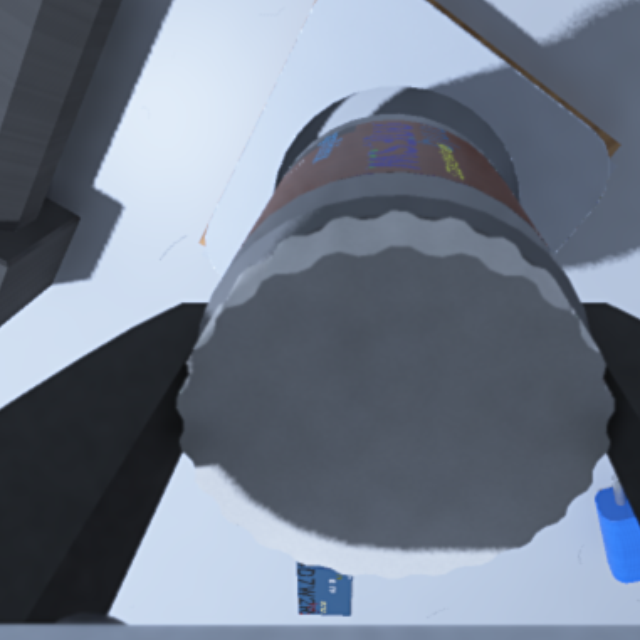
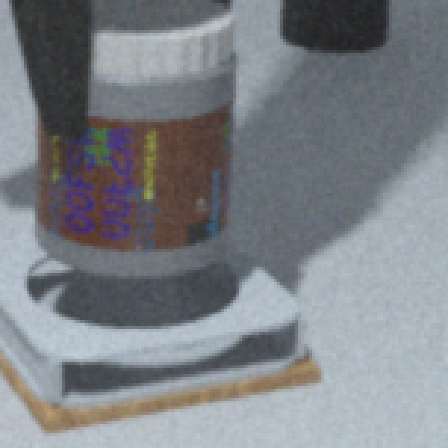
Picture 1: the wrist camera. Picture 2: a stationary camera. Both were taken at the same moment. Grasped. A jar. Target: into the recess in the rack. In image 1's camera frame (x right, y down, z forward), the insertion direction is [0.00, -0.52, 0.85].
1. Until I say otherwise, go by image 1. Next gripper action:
It's lined up and straight, so slide it straight in.

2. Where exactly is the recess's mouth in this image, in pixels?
(396, 221)

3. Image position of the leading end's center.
(392, 239)

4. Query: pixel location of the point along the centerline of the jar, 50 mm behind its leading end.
(394, 337)

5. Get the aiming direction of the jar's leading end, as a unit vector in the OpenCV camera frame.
[-0.01, -0.52, 0.85]

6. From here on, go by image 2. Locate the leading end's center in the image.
(131, 241)

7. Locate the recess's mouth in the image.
(133, 281)

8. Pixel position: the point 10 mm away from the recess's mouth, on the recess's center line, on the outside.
(133, 254)

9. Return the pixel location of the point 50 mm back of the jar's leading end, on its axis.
(136, 99)

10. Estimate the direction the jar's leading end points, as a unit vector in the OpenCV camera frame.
[-0.05, 0.96, 0.28]

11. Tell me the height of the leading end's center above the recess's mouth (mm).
15 mm

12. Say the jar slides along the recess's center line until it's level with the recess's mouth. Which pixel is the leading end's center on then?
(130, 283)

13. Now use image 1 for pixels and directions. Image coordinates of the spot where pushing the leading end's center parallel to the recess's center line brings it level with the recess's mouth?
(392, 220)

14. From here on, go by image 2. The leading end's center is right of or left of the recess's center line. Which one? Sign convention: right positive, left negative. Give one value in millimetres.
-1
